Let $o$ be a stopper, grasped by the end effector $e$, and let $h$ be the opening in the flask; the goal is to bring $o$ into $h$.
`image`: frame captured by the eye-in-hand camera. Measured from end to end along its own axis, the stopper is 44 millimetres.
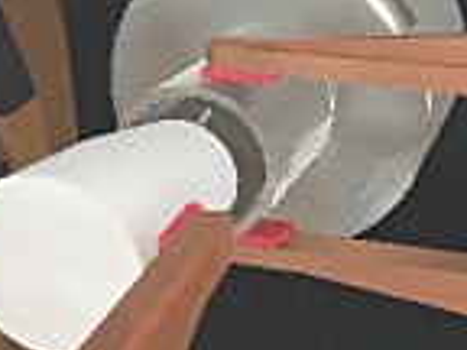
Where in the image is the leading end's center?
[182, 174]

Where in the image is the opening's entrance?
[195, 166]

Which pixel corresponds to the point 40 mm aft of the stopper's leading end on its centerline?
[66, 258]

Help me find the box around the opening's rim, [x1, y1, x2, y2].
[124, 96, 265, 232]

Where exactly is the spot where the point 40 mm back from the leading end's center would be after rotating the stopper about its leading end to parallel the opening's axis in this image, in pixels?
[83, 259]

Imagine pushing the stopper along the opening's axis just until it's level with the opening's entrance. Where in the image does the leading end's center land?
[204, 155]

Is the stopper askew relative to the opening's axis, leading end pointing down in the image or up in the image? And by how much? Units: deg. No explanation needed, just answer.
0 deg

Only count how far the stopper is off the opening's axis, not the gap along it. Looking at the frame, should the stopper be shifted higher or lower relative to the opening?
Lower

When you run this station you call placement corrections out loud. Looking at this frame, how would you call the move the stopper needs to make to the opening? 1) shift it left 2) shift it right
1

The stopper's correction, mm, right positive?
-2 mm

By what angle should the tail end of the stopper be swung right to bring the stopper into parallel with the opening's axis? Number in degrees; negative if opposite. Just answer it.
4
